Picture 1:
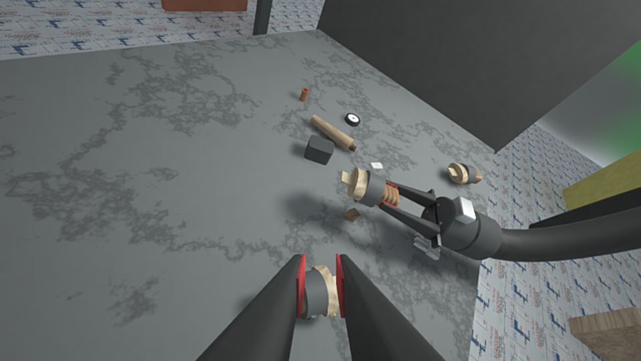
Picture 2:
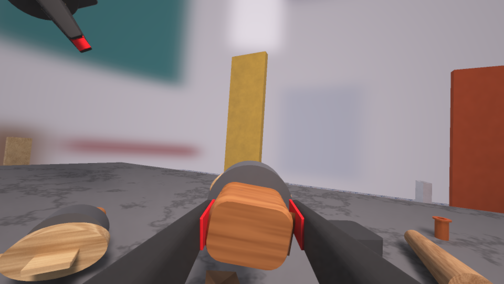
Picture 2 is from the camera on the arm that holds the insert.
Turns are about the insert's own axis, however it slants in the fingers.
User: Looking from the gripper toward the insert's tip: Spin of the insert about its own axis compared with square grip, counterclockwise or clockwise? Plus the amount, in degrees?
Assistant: Clockwise, 10.5°
